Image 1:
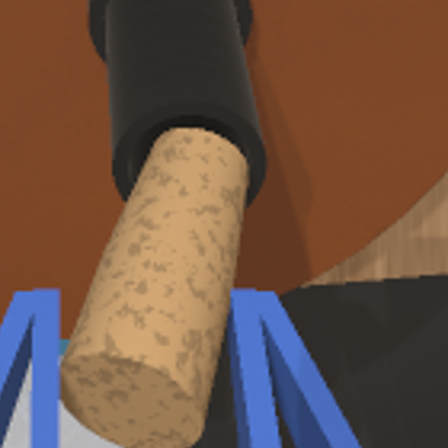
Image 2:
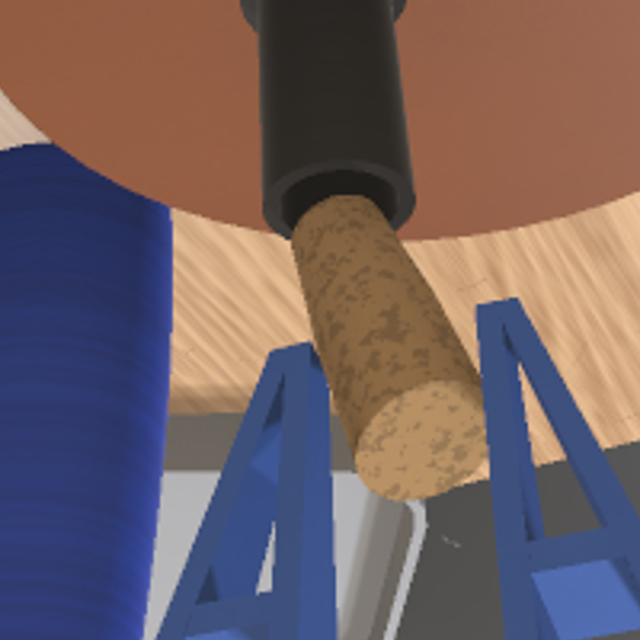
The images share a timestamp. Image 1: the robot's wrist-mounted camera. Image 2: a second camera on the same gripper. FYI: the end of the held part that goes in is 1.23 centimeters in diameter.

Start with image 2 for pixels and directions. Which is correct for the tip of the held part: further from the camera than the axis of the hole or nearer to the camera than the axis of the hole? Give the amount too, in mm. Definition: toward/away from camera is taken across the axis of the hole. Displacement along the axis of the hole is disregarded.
2 mm further
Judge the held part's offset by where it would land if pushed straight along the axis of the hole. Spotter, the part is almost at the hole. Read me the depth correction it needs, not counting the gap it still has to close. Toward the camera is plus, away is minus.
+2 mm
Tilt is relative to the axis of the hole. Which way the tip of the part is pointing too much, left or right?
It points too much to the left.
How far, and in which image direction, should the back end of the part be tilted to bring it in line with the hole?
14° to the left
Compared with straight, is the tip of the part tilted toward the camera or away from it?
The tip is tilted 17° away from the camera.
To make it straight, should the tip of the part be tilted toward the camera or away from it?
The tip should be tilted 17° toward the camera.
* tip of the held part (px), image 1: x=200, y=163
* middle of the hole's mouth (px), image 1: x=189, y=166
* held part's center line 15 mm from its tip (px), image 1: x=163, y=288
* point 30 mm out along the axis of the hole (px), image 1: x=220, y=399
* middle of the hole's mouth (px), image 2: x=339, y=206
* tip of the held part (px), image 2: x=337, y=234
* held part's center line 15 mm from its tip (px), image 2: x=384, y=341
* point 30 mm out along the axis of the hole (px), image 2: x=361, y=513
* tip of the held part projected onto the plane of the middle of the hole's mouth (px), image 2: x=336, y=217
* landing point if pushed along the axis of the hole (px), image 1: x=198, y=151
